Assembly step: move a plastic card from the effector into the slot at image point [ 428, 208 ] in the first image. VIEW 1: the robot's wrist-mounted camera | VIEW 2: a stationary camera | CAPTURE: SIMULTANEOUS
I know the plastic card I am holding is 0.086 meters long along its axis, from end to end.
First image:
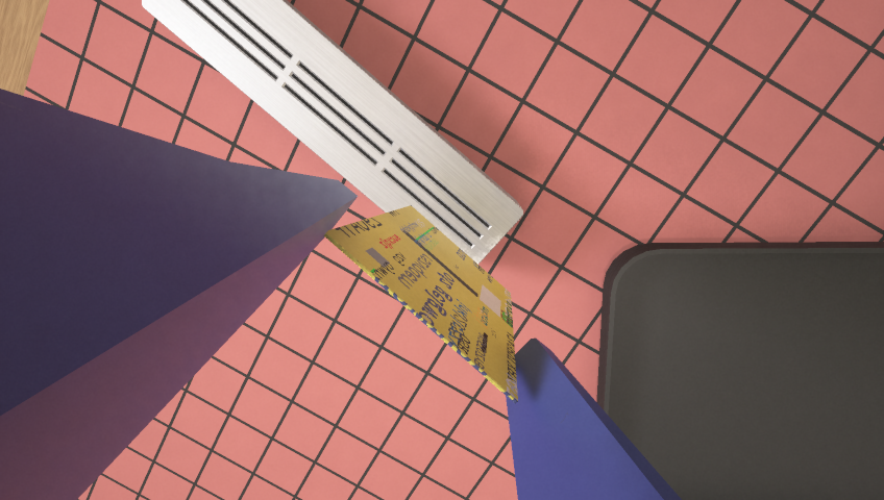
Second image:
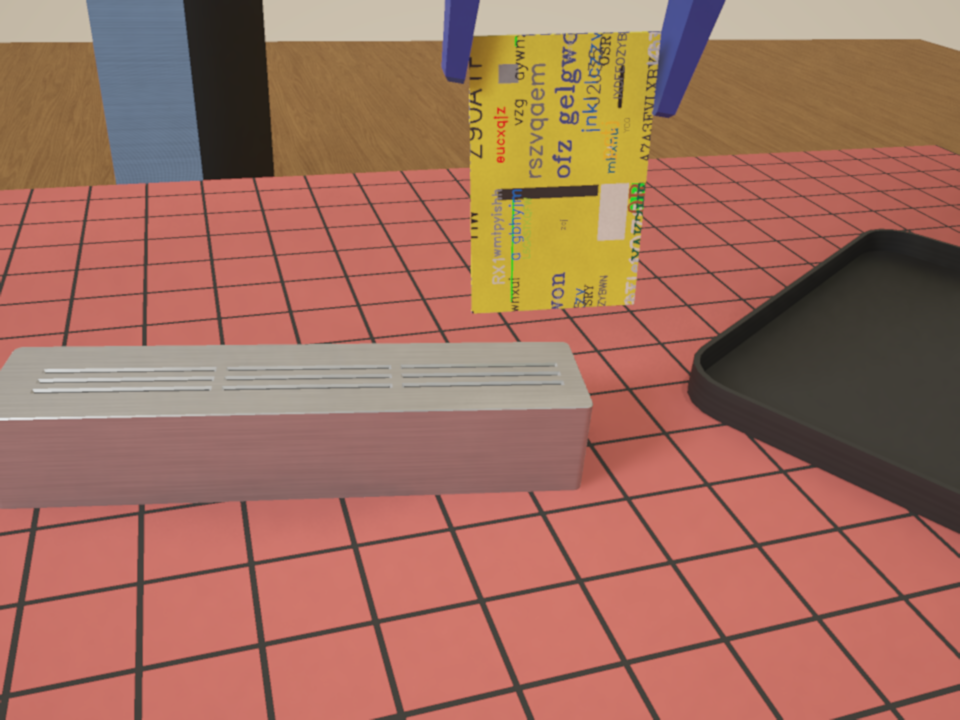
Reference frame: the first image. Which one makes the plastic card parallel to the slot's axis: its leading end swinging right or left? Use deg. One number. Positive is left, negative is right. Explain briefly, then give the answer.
Leading end at [460, 249]
50 mm back along its center line: [443, 278]
If it were straight, that would be at [449, 286]
The difference has a component of 6.5 px left
At about 3.41 px/mm, that's 6.5 / 3.41 = 1.9 mm
Its tail end leans asin(1.9 / 50) = 2° that way, so its leading end points right
So: 2
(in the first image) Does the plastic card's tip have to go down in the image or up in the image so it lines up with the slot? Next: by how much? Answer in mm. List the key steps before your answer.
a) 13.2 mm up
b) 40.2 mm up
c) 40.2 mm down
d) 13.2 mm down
Leading end at [460, 249], slot at [428, 208]
Gap along the axis ≈ 28.6 mm
Pushed straight in, it lands at [463, 236]
Its miss has a component of 27.8 px down in the image
Scale that way ≈ 2.1 px/mm
Offset = 27.8 / 2.1 = 13.2 mm
So: a
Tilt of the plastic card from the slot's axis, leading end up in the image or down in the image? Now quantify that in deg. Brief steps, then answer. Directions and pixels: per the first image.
Leading end at [460, 249]
50 mm back along its center line: [443, 278]
If it were straight, that would be at [449, 286]
The difference has a component of 7.9 px up in the image
At about 3.28 px/mm, that's 7.9 / 3.28 = 2.4 mm
Its tail end leans asin(2.4 / 50) = 3° that way, so its leading end points down in the image
So: down, 3°
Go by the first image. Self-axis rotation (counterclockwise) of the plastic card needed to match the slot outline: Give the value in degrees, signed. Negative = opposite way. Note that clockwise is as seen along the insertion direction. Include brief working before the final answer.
Across its leading end, its midline runs from [412, 208] to [507, 291]
Matched to the slot, that would run from [412, 208] to [507, 291]
So it's rolled about 0°
So: 0
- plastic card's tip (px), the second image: [553, 308]
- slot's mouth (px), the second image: [483, 384]
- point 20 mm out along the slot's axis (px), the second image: [487, 333]
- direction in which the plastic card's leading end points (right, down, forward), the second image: [0.00, 0.86, 0.51]
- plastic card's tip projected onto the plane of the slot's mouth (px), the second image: [544, 381]
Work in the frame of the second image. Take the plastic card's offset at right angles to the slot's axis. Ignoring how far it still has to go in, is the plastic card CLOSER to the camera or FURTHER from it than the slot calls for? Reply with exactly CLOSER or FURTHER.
FURTHER
